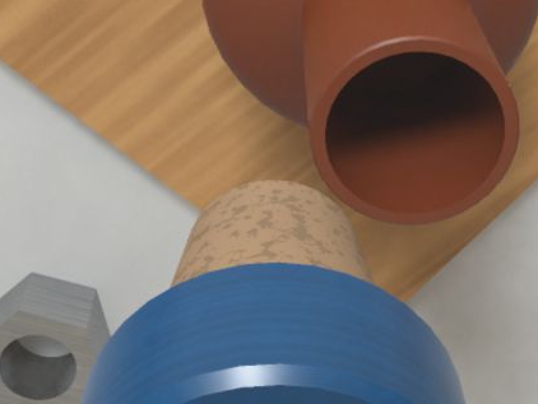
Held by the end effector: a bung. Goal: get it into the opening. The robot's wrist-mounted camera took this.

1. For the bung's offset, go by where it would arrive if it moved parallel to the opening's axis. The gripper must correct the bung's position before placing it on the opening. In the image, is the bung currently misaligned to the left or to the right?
To the left

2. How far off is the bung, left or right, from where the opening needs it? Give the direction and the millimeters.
19.9 mm left
